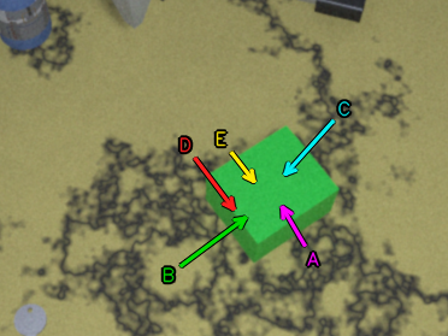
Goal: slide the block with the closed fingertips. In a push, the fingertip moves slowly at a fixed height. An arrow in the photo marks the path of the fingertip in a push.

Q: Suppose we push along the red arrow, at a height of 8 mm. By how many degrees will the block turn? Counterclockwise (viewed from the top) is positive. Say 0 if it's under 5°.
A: 28
